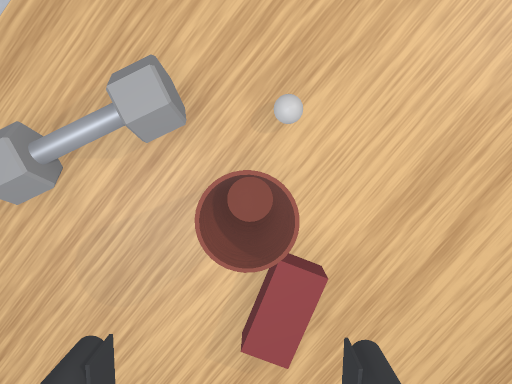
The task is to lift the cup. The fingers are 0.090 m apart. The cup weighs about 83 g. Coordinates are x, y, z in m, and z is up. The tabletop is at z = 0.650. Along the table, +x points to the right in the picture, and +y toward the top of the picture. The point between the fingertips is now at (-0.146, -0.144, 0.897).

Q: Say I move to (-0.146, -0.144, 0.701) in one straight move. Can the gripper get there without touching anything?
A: No.

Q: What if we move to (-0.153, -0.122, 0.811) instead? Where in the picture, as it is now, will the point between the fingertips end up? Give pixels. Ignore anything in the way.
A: (228, 242)

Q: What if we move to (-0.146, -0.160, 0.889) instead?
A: (230, 382)

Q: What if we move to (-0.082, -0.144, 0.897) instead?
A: (392, 361)
